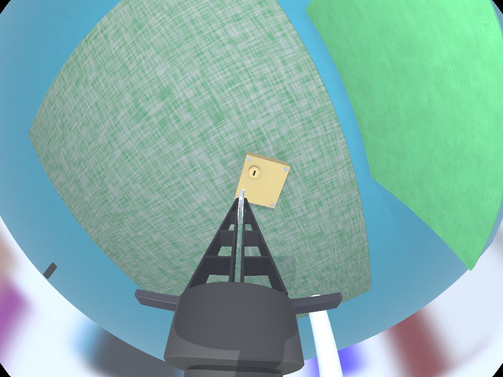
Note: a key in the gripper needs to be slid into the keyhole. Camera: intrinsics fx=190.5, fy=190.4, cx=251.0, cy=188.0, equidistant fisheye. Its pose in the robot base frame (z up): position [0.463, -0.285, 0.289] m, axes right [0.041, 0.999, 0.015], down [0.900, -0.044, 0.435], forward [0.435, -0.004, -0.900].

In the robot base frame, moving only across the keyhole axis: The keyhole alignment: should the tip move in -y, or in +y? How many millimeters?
+y, 14 mm
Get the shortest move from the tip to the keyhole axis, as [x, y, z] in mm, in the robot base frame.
[-3.7, 14.3, 0.0]
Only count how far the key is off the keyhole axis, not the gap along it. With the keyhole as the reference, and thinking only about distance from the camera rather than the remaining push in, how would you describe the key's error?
Further from the camera than the target
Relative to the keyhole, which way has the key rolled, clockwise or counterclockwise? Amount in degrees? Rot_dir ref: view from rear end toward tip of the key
Can't tell exactly from this view: somewhere between 3.0° clockwise and 48.0° counterclockwise. A closer look or another angle would help.
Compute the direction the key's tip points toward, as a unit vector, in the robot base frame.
[-0.01, 0.06, -1.00]
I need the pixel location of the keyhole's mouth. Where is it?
(254, 173)
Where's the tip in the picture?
(243, 188)
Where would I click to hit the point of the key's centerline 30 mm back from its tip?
(241, 200)
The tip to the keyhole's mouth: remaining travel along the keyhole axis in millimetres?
Hard to tell at this size: roughly 27 to 56 mm. A closer look would help.
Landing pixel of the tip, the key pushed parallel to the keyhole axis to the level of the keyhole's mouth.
(244, 175)
